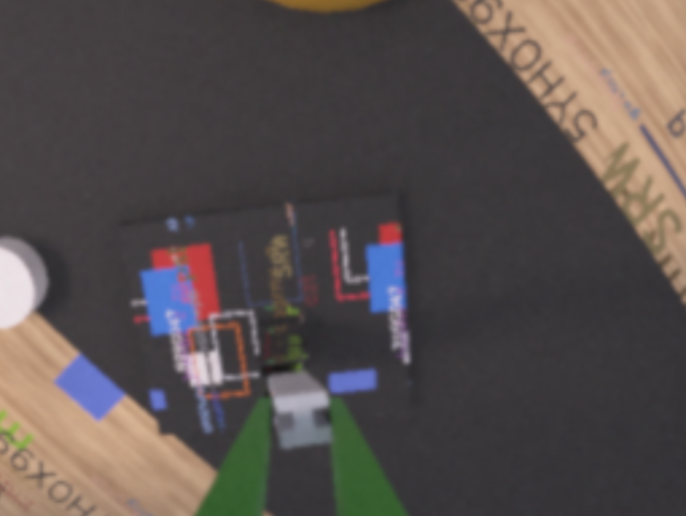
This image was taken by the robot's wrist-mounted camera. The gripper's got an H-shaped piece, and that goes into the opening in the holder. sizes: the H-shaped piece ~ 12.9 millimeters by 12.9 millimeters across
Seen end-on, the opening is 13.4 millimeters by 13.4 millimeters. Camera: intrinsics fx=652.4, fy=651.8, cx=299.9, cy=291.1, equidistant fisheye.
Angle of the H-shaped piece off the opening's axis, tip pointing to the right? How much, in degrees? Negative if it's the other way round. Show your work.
Tip at (289,391)
50 mm back along its center line: (298,409)
If it were straight, that would be at (288,468)
The difference has a component of 8.5 px to the right
At about 3.56 px/mm, that's 8.5 / 3.56 = 2.4 mm
Its rear end leans asin(2.4 / 50) = 3° that way, so its tip points to the left
So: -3

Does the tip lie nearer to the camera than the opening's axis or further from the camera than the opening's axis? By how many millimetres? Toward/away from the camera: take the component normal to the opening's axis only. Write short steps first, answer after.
Tip at (289,391), opening at (280,380)
Gap along the axis ≈ 9.6 mm
Pushed straight in, it lands at (289,380)
Its miss has a component of 0.9 px nearer to the camera
Scale that way ≈ 2.45 px/mm
Offset = 0.9 / 2.45 = 0.4 mm
So: 0.4 mm nearer

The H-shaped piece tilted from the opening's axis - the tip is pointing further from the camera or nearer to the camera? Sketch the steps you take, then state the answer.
If it were straight, the H-shaped piece would be seen about 26° from end-on
It's seen about 6° from end-on
Its rear end leans 26 - 6 = 20° nearer to the camera, so its tip points further from the camera
So: further

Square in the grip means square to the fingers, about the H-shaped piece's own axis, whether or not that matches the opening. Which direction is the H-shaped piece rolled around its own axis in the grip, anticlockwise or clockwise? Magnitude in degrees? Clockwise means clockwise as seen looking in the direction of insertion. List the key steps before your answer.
Across its tip, its midline runs from (271,393) to (307,389)
Square in the fingers, that would run from (270,391) to (307,391)
So it's rolled about 7° anticlockwise
So: 7° anticlockwise

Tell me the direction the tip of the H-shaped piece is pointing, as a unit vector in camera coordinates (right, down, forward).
[-0.07, 0.05, 1.00]

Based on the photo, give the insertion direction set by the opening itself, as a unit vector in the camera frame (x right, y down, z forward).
[-0.01, -0.30, 0.95]

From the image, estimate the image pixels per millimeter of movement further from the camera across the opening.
2.5
